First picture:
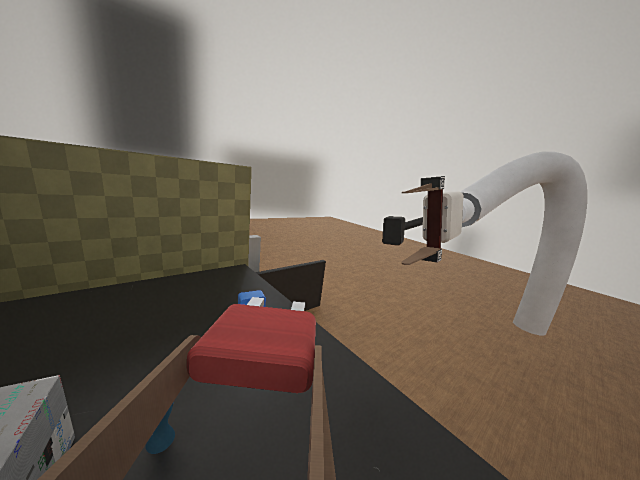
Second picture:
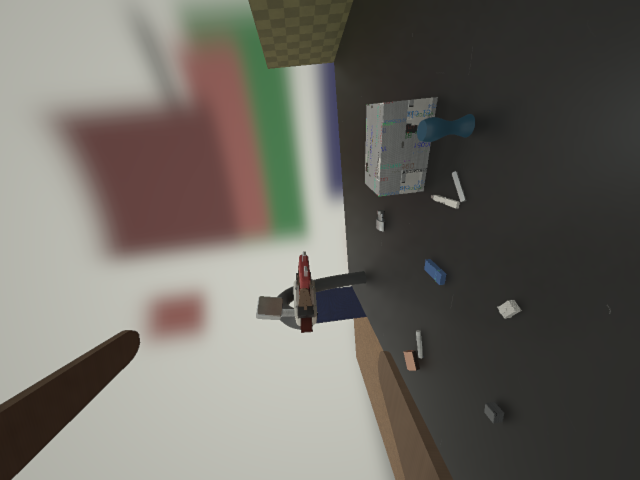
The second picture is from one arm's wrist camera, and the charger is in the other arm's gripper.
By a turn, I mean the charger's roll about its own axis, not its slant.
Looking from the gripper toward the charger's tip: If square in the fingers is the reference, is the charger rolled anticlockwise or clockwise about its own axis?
Clockwise

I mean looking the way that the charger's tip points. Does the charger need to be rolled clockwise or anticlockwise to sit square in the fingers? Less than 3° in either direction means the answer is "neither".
neither
